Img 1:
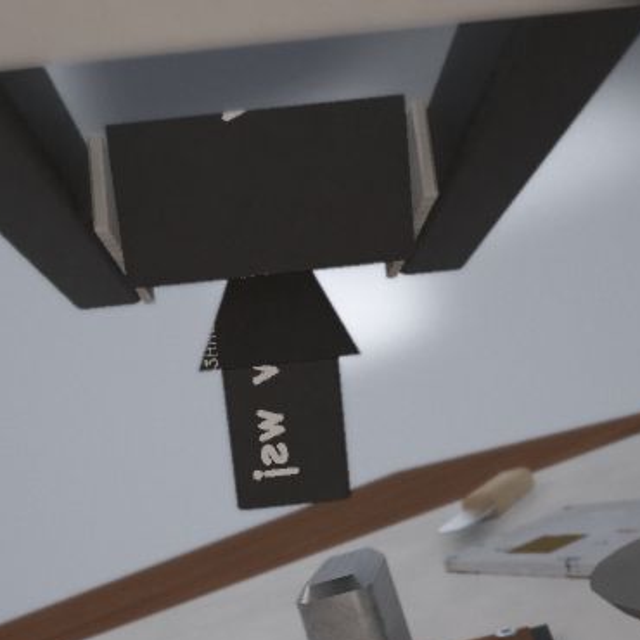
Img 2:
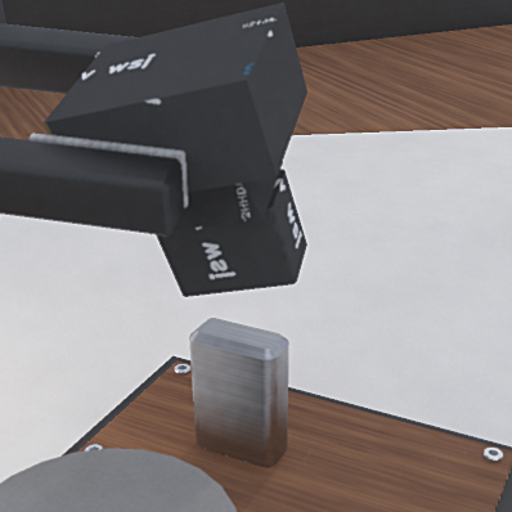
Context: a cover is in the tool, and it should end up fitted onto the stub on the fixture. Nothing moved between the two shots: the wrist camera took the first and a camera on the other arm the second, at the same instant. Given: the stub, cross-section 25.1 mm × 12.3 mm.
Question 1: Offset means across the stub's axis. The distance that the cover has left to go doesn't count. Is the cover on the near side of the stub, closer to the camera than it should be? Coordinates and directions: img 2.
No

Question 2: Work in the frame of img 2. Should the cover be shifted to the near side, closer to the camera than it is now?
Yes
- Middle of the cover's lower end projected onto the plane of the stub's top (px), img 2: (246, 326)
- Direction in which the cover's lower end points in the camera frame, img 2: [0.29, 0.71, 0.64]
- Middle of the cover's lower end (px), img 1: (290, 478)
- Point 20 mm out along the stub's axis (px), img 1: (302, 448)

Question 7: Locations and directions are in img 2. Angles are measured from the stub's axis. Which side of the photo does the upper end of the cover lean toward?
The left.

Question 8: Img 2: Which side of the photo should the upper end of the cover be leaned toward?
The right.
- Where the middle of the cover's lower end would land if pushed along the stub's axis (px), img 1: (319, 570)
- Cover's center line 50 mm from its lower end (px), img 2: (173, 76)

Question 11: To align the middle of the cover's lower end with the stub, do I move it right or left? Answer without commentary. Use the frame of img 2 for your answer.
Left

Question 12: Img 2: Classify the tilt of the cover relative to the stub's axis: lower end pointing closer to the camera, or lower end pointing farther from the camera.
Farther
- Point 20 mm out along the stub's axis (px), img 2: (237, 260)
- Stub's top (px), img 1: (339, 565)
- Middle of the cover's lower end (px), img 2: (245, 270)

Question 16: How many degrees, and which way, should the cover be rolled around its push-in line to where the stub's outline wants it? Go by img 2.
13° clockwise.

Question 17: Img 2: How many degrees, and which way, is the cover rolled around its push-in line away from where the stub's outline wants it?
13° counterclockwise.
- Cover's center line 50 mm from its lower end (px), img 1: (258, 165)

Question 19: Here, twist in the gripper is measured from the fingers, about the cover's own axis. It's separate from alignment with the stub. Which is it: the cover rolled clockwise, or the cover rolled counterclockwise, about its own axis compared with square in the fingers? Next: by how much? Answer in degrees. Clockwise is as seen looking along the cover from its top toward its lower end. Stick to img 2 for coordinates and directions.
0°
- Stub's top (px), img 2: (238, 332)
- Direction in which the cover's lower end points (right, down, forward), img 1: [0.10, 0.98, 0.19]
